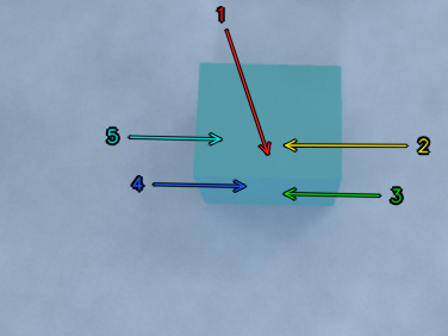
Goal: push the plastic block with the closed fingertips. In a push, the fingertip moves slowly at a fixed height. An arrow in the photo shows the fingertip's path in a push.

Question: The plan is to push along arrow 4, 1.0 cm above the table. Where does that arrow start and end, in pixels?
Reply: From (154, 184) to (244, 186)

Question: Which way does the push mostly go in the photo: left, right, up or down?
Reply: right

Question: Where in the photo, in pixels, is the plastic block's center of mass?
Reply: (270, 137)

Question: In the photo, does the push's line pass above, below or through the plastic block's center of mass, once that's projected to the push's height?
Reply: Below it

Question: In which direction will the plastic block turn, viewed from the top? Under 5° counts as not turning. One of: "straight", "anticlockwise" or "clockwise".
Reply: anticlockwise
